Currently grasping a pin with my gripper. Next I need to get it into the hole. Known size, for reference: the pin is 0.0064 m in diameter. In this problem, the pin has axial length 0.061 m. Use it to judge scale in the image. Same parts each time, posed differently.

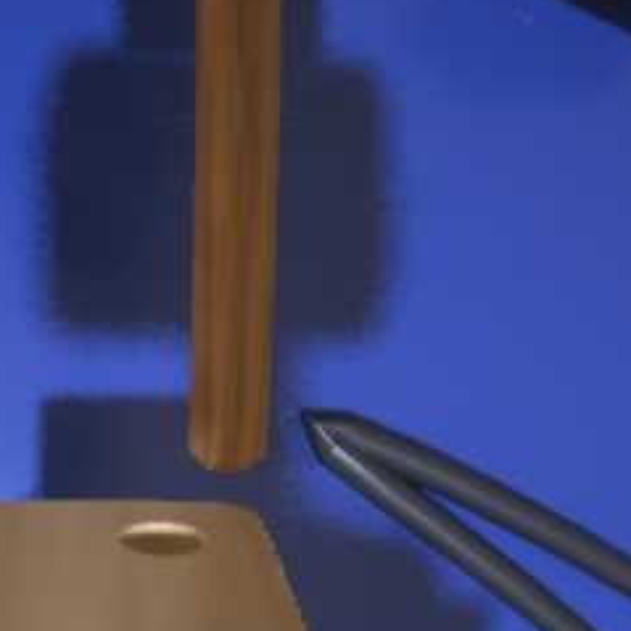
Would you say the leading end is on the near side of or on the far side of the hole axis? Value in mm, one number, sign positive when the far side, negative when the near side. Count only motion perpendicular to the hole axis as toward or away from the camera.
4.7
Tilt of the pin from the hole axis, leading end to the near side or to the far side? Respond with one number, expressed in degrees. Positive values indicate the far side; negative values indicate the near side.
0

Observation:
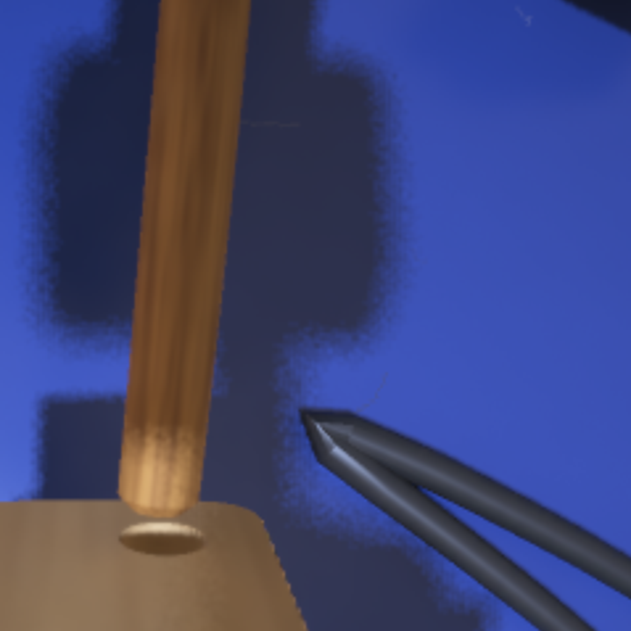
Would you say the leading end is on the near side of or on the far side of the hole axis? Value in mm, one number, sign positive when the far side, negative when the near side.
-1.5
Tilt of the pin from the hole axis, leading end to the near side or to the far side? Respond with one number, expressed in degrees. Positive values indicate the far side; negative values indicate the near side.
-2

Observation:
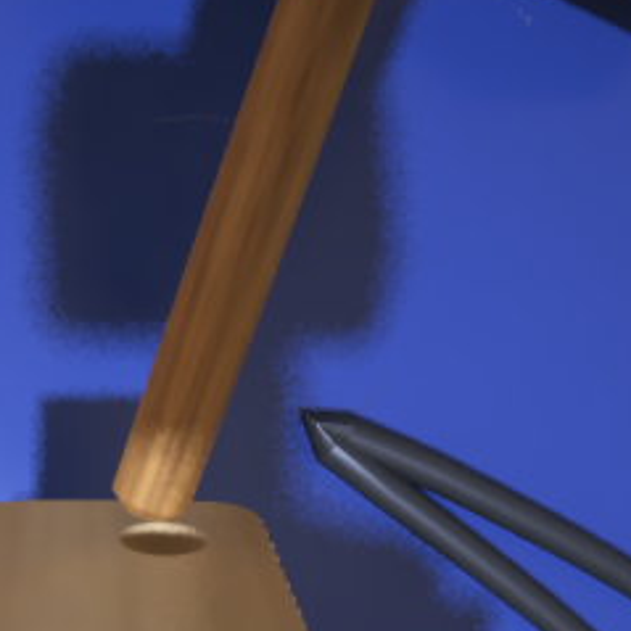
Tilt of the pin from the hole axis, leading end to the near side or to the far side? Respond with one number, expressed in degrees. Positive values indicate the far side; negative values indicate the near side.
1

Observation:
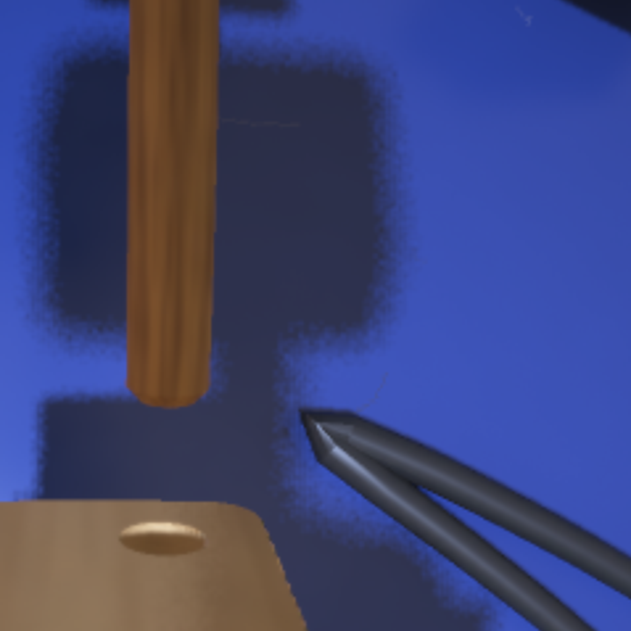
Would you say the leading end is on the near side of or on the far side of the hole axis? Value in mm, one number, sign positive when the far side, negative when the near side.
0.0
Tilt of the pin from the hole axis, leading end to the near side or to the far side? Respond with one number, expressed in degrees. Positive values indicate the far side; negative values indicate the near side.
0

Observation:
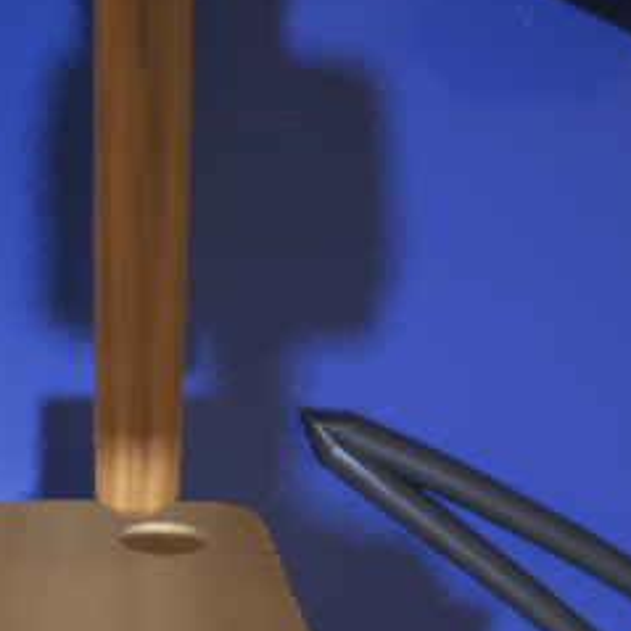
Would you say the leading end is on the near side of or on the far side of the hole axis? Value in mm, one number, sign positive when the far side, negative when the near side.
-4.0
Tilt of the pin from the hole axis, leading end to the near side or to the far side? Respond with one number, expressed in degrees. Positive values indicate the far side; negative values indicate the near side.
6
